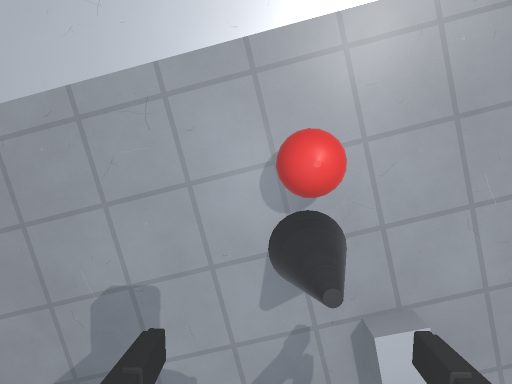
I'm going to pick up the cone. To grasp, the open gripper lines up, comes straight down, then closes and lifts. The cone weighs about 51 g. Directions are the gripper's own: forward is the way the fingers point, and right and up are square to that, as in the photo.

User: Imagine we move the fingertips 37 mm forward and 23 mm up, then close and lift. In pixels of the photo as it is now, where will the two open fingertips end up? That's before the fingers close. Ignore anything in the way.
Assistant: (188, 254) and (374, 255)

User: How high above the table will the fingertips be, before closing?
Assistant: 46 mm

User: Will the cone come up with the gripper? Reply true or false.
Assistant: false
